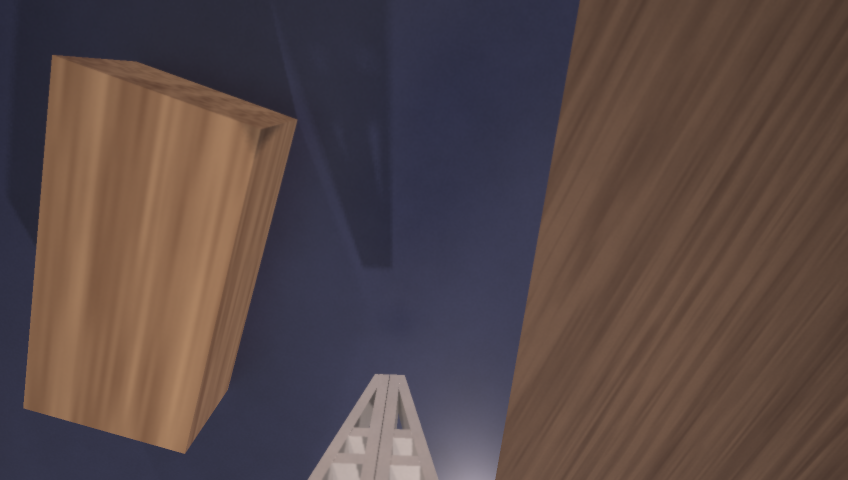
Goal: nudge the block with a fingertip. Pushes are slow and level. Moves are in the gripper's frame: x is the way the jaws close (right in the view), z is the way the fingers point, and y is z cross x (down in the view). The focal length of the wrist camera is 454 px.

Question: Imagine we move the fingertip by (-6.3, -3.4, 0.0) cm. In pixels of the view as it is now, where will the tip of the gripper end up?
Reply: (174, 280)

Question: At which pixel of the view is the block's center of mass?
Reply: (161, 263)

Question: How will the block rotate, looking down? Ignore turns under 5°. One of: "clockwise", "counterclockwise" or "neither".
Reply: neither

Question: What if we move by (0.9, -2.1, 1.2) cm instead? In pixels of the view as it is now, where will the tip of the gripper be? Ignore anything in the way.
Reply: (421, 309)

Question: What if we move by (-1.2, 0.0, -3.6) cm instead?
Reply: (326, 479)
